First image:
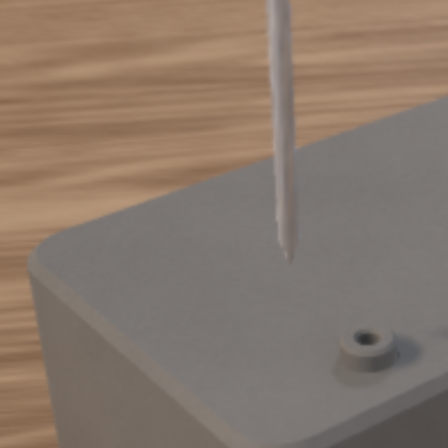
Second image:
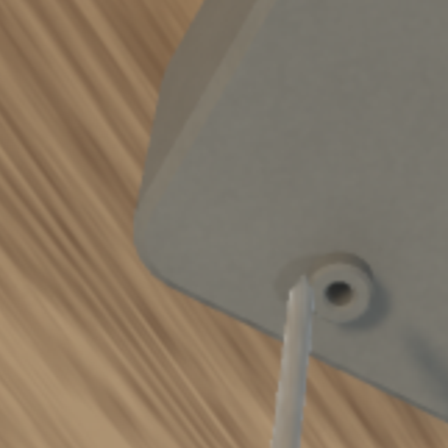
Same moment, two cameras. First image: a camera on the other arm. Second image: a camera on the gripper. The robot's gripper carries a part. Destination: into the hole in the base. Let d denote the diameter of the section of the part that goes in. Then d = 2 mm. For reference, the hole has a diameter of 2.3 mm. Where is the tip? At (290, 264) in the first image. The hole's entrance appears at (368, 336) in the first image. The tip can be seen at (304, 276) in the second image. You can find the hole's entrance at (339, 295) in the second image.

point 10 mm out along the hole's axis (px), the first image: (364, 251)
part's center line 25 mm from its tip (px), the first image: (279, 30)
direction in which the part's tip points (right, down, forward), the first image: [-0.06, 0.82, 0.57]
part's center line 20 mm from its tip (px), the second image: (288, 424)
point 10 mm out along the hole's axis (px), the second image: (338, 357)
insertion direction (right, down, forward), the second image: [0.00, -0.54, 0.84]
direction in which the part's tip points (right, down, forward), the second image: [0.03, -0.58, 0.82]
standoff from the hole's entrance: 8.7 mm
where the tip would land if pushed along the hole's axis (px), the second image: (306, 225)
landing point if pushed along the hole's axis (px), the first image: (295, 337)
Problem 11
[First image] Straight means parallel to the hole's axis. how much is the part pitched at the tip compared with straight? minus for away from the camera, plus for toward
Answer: -3°
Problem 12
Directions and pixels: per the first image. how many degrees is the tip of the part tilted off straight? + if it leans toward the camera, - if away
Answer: -3°
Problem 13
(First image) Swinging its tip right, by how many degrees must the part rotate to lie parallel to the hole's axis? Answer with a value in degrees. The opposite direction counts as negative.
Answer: 1
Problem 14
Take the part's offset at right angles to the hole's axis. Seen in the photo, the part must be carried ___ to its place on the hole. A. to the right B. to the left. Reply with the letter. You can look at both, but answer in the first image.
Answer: A
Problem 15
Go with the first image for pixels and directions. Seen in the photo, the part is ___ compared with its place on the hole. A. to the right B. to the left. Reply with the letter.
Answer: B
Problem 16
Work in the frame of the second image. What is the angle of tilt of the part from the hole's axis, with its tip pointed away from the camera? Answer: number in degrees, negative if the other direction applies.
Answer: -3
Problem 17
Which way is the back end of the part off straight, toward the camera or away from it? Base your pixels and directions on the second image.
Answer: Away from the camera, by 3°.
